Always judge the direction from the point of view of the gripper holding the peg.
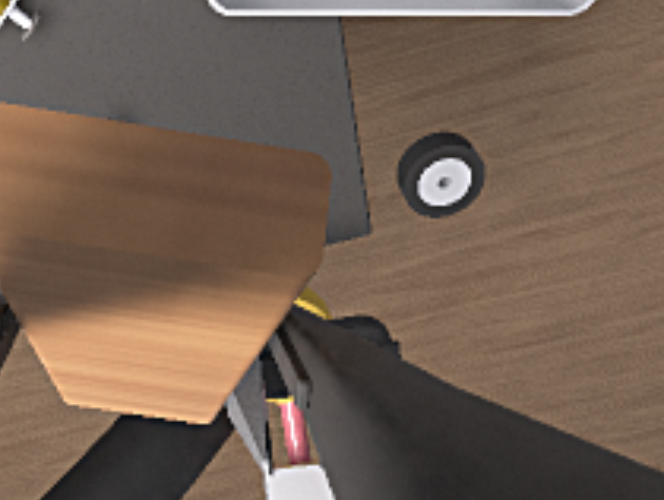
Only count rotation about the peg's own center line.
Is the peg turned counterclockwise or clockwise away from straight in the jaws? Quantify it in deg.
clockwise, 8°
